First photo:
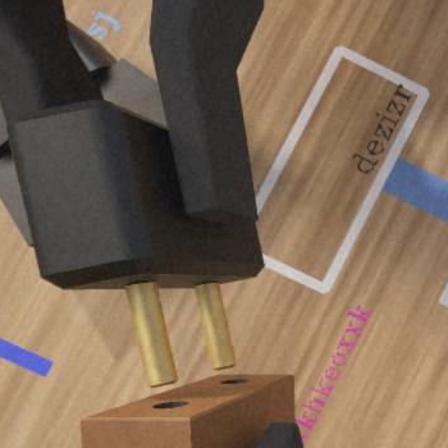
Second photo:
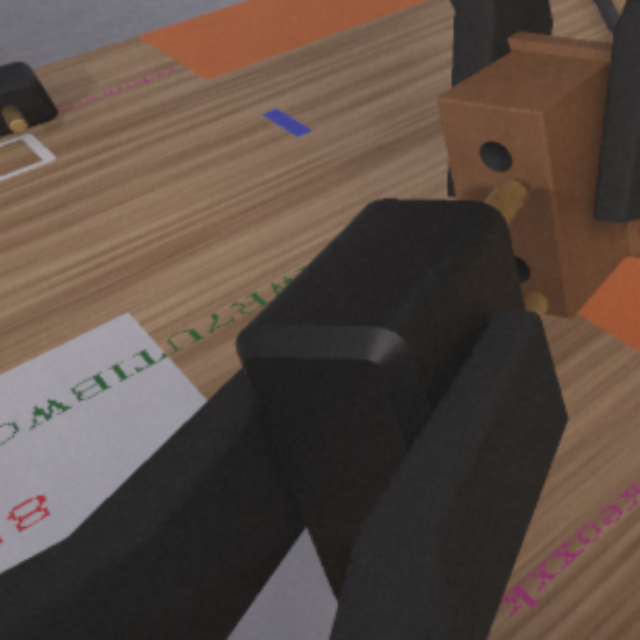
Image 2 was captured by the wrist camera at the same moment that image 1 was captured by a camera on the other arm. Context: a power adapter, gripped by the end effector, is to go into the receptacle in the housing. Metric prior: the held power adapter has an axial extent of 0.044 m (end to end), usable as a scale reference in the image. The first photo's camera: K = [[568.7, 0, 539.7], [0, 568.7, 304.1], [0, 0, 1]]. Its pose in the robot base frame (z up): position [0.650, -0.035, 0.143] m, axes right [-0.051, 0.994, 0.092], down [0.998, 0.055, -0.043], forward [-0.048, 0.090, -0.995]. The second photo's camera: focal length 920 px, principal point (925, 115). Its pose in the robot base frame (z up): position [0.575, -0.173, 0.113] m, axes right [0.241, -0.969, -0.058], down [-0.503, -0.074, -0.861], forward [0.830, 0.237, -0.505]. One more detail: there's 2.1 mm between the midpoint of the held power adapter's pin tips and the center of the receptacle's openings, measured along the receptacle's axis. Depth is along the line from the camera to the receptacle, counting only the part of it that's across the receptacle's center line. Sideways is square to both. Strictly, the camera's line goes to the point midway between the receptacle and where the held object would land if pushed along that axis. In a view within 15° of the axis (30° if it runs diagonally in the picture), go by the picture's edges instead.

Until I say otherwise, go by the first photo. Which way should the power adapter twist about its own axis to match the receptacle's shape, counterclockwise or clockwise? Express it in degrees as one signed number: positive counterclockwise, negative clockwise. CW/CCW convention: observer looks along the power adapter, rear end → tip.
-1
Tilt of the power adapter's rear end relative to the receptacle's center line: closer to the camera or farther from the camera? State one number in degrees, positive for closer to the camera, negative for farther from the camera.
-7
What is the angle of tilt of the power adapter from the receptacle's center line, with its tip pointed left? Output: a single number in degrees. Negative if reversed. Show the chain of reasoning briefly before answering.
Tip at (197, 376)
30 mm back along its center line: (160, 213)
If it were straight, that would be at (190, 210)
The difference has a component of 30.9 px left
At about 6.62 px/mm, that's 30.9 / 6.62 = 4.7 mm
Its rear end leans asin(4.7 / 30) = 9° that way, so its tip points right
Answer: -9
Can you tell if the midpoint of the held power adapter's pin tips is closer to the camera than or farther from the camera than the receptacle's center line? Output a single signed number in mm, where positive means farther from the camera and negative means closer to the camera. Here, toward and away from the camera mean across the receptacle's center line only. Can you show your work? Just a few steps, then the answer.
The first photo: tip at (197, 376), receptacle at (205, 392)
The second photo: tip at (524, 247), receptacle at (505, 214)
Let g be the gap along the axis, d the offset away from the first photo's camera, and s the offset to the right in the first photo
s ≈ -1.2 mm
In the first photo it looks 3.0 mm out along the axis: 0.98 g + 0.18 d = 3.0
In the second photo it looks 5.2 mm across the axis (down is positive): 0.98 d - 0.22 s = 5.2
Solving: g = 2.1 mm, d = 5.0 mm
Answer: +5.0
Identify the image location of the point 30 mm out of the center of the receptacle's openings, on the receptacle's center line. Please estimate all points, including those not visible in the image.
(199, 220)
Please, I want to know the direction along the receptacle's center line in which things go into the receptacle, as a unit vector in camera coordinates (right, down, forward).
[0.00, 1.00, 0.06]
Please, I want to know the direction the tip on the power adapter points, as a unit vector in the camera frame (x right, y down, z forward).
[0.19, 0.98, 0.04]
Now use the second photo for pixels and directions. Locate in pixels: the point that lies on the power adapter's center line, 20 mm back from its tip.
(462, 341)
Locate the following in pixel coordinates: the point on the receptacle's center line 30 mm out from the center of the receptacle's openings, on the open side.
(351, 347)
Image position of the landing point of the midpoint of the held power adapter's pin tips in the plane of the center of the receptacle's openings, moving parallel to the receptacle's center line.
(532, 240)
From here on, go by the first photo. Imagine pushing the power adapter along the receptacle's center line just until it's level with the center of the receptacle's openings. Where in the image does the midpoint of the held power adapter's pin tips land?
(197, 387)
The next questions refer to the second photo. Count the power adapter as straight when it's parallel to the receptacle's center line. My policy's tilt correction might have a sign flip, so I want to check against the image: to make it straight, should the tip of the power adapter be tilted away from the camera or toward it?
The tip should be tilted toward the camera.
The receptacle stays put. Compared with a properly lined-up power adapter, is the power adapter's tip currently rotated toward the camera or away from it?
The tip is rotated 7° away from the camera.
